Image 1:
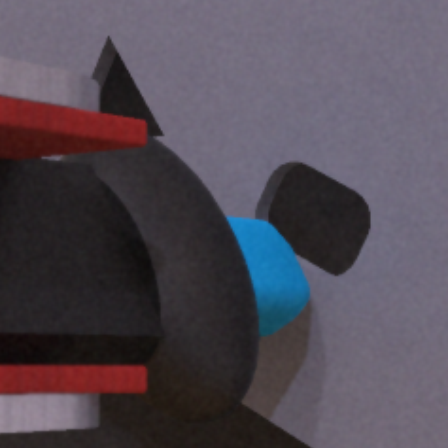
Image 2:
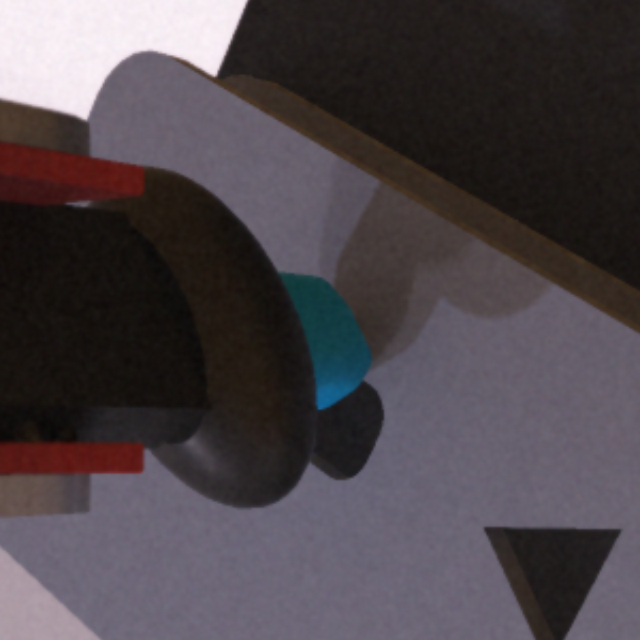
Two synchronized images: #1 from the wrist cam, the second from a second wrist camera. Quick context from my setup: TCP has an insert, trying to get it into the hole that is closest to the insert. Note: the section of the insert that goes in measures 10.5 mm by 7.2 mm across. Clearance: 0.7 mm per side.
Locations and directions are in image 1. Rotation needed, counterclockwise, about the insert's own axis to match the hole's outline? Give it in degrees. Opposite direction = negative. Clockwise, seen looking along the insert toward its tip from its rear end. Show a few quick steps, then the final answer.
Across its tip, its midline runs from (266, 247) to (296, 311)
Matched to the hole, that would run from (255, 262) to (308, 296)
So it's rolled about 32° clockwise
Answer: 32
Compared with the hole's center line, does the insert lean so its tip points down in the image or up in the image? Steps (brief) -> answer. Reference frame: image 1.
Tip at (281, 279)
30 mm back along its center line: (74, 265)
If it were straight, that would be at (104, 281)
The difference has a component of 15.1 px up in the image
At about 12.22 px/mm, that's 15.1 / 12.22 = 1.2 mm
Its rear end leans asin(1.2 / 30) = 2° that way, so its tip points down in the image
Answer: Down
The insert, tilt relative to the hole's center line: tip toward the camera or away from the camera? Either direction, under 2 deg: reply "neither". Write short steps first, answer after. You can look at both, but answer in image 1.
If it were straight, the insert would be seen about 29° from end-on
It's seen about 35° from end-on
Its rear end leans 35 - 29 = 6° away from the camera, so its tip points toward the camera
Answer: Toward
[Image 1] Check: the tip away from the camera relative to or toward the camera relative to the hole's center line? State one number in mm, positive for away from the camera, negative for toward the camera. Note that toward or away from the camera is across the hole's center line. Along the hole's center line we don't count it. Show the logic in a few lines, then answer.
Image 1: tip at (281, 279), hole at (311, 219)
Image 2: tip at (338, 344), hole at (325, 414)
Let g be the gap along the axis, d the offset away from image 1's camera, and s the offset downward in image 1
s ≈ 5.8 mm
In image 1 it looks 2.5 mm out along the axis: 0.46 g + 0.89 d - 0.03 s = 2.5
In image 2 it looks -0.5 mm out along the axis: 0.64 g - 0.77 d + 0.02 s = -0.5
Solving: g = 1.6 mm, d = 2.2 mm
Answer: 2.2
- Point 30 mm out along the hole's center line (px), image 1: (139, 210)
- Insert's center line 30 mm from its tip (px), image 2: (107, 327)
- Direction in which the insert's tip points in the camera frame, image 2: [0.64, 0.00, 0.77]
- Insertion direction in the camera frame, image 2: [0.72, 0.05, 0.70]
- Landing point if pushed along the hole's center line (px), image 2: (350, 345)
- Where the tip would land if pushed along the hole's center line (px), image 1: (289, 279)
